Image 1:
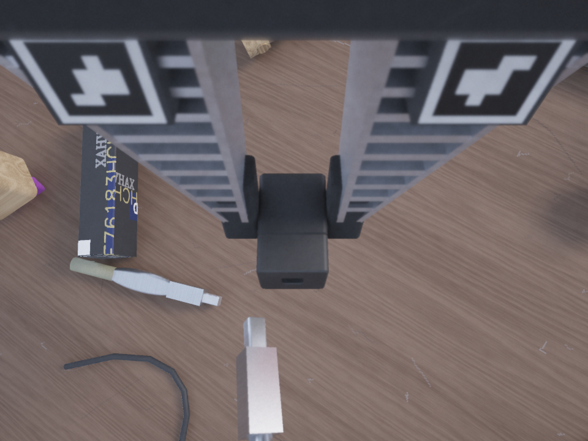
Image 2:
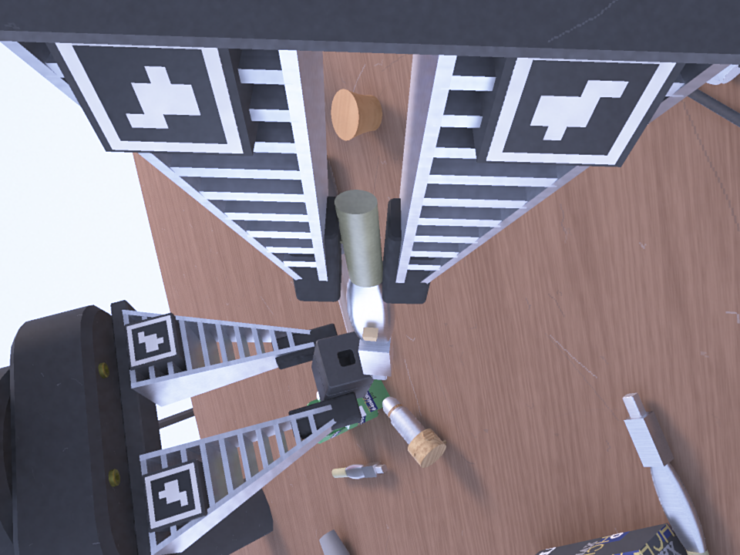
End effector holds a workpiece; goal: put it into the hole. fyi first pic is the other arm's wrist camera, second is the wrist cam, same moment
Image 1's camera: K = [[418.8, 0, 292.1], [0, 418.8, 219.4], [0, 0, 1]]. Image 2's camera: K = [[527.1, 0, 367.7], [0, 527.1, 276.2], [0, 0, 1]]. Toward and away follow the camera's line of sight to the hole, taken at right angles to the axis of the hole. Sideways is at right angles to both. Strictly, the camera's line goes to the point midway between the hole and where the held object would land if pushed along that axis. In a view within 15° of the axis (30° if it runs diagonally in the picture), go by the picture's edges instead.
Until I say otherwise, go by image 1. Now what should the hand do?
Tilt the workpiece's back end 5.3° left and 12.0° away from the camera, pivoting on its tip. Roll it 24.0° counterclockwise, as seen from its back end. Shift the workpiece 9.8 mm right and 7.7 mm toward the camera. Then push it straight in.
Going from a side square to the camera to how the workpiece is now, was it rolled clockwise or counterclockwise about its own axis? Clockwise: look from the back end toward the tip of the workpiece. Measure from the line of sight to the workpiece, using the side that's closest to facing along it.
Clockwise
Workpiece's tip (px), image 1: (254, 320)
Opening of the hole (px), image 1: (292, 281)
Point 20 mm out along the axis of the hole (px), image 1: (292, 363)
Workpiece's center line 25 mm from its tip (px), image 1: (259, 423)
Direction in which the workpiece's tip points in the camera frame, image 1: [-0.10, -0.82, 0.57]
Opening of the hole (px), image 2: (346, 357)
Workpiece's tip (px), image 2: (380, 372)
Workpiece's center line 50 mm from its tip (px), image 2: (370, 301)
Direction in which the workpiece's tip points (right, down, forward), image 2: [0.07, 0.50, 0.86]
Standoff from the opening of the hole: 8.8 mm
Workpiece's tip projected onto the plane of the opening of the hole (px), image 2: (375, 380)
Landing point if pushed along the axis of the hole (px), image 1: (255, 287)
